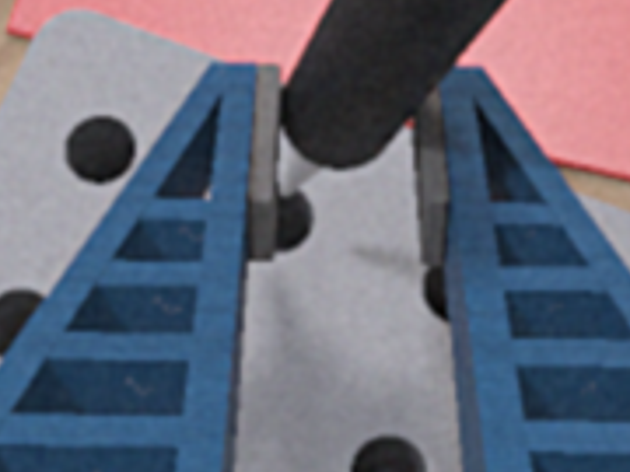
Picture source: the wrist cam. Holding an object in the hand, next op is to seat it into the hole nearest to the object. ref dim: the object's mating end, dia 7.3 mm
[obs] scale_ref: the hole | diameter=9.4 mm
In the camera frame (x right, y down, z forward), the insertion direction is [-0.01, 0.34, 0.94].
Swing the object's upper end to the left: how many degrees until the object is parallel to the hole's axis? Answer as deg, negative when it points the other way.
+10
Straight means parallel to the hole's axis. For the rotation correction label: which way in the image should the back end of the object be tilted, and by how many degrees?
Left, 10°
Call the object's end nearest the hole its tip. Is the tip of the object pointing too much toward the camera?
No
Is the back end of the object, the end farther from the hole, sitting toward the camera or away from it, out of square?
Toward the camera
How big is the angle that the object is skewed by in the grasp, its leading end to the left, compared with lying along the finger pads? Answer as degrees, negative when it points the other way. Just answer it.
+10
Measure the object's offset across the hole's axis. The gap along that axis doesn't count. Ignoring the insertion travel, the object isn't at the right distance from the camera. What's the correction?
Move it farther from the camera.
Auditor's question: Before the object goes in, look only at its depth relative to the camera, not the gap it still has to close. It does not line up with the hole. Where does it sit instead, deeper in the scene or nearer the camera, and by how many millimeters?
Nearer the camera, 1.4 mm
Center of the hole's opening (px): (277, 218)
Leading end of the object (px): (285, 190)
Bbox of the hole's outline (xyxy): [240, 182, 314, 254]
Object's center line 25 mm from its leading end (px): (324, 132)
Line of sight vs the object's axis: 17°
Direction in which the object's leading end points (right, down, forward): [-0.18, 0.30, 0.94]
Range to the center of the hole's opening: 21.6 cm
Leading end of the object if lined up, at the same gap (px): (274, 179)
